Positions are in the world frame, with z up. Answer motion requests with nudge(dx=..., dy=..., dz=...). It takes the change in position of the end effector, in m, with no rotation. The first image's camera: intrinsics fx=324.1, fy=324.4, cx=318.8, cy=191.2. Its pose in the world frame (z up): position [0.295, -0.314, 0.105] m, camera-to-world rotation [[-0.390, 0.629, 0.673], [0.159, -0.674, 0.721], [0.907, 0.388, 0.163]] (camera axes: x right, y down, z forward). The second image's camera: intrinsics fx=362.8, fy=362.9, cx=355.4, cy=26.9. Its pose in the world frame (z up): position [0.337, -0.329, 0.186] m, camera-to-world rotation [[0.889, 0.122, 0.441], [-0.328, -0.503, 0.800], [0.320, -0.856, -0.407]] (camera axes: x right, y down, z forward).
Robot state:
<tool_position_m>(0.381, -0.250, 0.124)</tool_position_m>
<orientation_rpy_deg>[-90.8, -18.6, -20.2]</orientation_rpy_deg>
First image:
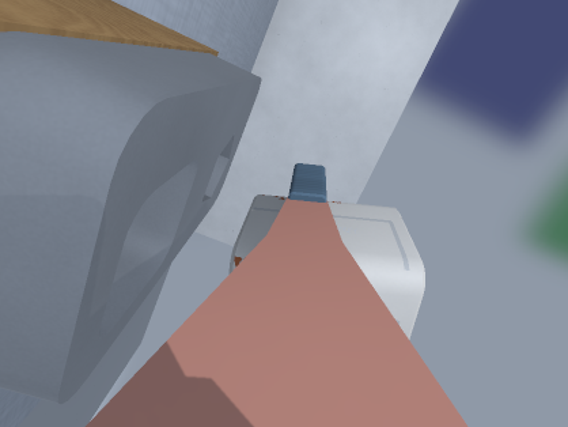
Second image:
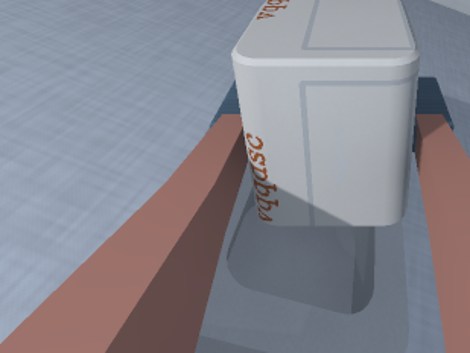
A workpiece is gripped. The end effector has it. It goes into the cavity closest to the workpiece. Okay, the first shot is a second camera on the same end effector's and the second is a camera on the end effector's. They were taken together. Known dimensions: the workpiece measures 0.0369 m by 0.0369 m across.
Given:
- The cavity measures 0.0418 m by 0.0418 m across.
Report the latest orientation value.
[-90.8, -18.6, -20.2]

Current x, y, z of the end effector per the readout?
(0.381, -0.250, 0.124)
